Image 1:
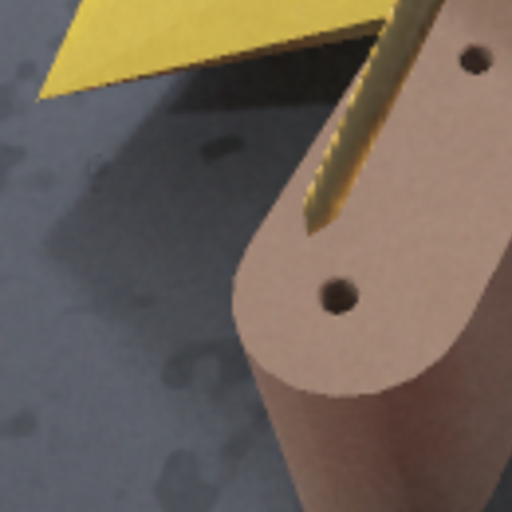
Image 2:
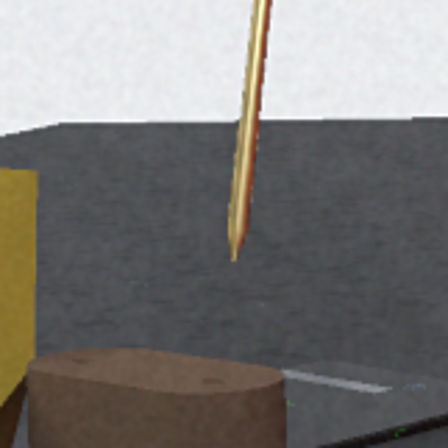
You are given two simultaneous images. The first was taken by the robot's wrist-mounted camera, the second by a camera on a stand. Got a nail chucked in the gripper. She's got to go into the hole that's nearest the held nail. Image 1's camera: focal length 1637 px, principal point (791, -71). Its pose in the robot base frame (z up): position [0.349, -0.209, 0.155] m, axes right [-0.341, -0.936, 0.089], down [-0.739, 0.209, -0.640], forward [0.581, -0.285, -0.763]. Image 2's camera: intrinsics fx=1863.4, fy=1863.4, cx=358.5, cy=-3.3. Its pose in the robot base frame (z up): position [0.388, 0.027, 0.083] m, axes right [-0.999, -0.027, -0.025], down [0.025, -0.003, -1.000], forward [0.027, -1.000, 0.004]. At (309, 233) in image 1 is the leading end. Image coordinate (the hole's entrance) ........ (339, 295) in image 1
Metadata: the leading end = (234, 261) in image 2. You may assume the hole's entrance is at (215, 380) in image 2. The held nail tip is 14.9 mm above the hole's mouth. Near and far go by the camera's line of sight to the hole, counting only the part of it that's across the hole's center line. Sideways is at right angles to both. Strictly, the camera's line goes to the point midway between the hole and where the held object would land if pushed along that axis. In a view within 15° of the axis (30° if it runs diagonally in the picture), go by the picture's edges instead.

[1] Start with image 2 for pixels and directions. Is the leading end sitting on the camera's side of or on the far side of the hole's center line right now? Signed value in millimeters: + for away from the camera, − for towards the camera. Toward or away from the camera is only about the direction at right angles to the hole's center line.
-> -1
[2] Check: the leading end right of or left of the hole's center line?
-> Right
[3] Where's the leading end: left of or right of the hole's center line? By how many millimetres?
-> 3 mm right
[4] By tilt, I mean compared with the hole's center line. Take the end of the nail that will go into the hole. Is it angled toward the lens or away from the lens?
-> Toward the lens
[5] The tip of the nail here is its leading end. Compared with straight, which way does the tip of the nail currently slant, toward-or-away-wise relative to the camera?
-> Toward the camera
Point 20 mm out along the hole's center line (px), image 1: (304, 158)
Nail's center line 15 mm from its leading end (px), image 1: (362, 122)
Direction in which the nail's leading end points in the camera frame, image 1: [-0.42, 0.60, 0.68]
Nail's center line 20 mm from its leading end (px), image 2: (251, 108)
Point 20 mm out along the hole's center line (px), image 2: (211, 220)
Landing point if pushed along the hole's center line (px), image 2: (237, 381)
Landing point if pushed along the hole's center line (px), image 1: (335, 330)
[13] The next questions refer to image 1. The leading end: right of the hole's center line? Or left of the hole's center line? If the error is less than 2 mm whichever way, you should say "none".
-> none
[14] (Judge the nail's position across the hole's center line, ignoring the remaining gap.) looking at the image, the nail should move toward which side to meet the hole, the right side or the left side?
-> the right side
